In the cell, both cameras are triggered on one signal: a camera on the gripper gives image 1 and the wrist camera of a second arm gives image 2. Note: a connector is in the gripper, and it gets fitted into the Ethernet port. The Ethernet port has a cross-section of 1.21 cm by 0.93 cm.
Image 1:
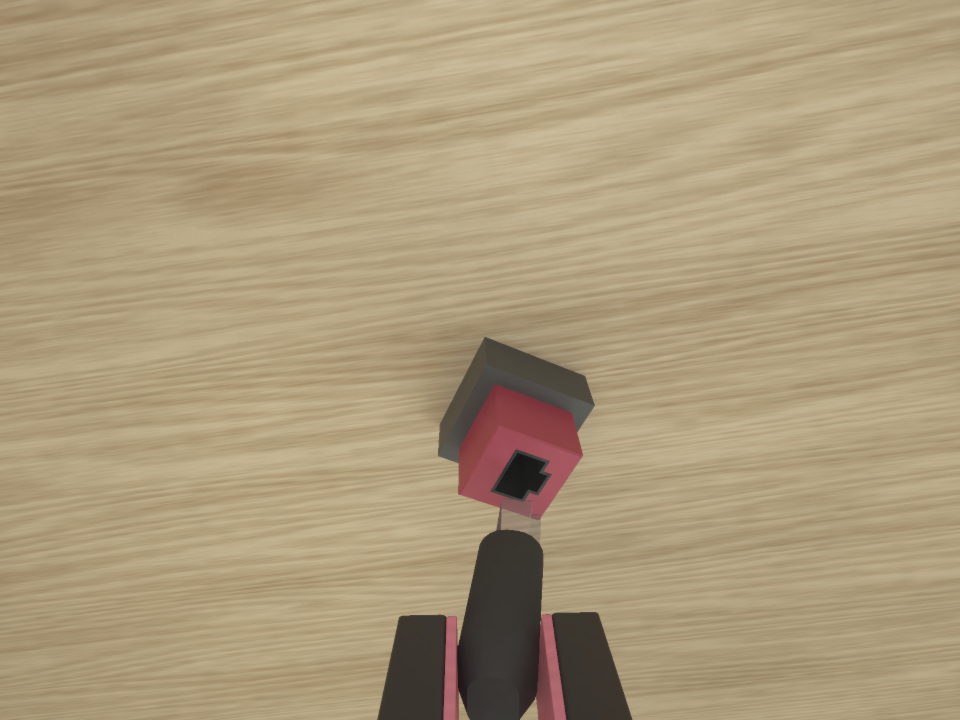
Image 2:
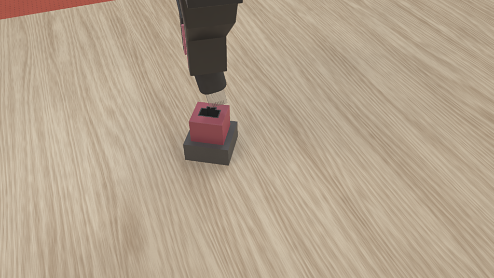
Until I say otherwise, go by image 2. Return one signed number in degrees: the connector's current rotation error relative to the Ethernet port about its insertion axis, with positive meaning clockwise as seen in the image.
-24

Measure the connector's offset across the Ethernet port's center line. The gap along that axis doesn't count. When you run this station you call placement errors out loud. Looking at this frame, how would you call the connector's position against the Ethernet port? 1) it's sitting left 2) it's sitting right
2

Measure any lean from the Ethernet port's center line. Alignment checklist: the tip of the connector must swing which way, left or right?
left

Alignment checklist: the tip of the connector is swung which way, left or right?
right

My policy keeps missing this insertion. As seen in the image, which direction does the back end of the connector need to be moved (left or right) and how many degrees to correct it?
Right, 10 degrees

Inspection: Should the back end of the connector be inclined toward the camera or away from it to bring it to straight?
The back end should be inclined 10° away from the camera.
